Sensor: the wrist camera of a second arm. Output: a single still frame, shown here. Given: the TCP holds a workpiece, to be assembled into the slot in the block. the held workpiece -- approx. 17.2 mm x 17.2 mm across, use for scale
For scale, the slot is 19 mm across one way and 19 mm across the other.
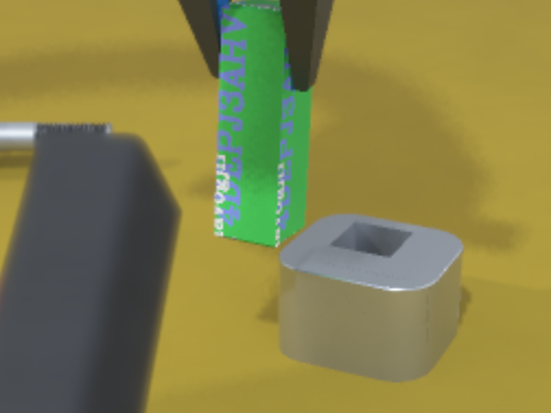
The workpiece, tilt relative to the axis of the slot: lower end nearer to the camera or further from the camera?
Nearer
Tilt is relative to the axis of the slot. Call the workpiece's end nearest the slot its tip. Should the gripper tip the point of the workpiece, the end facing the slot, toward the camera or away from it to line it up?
Away from it
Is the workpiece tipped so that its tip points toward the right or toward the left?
Its tip points toward the left.
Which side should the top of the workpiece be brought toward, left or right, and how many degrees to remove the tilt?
Left, 2°
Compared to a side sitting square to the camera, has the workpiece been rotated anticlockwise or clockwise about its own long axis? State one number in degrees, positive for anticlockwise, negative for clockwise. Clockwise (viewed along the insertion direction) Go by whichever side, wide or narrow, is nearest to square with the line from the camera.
-27
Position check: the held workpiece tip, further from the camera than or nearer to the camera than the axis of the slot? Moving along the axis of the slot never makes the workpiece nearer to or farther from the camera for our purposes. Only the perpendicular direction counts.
Nearer
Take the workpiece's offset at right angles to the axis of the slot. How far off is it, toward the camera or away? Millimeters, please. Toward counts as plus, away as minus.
+24.2 mm
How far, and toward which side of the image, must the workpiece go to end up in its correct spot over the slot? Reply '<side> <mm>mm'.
right 30.7mm
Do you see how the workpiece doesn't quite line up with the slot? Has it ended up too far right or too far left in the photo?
It's ended up too far left.
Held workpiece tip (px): (260, 233)
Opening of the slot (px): (372, 238)
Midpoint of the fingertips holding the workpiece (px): (263, 82)
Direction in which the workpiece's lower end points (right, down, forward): [-0.10, 0.96, 0.26]
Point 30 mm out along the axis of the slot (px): (375, 143)
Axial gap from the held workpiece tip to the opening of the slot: 12.6 mm
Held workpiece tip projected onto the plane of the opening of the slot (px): (260, 276)
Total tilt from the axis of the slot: 4 degrees
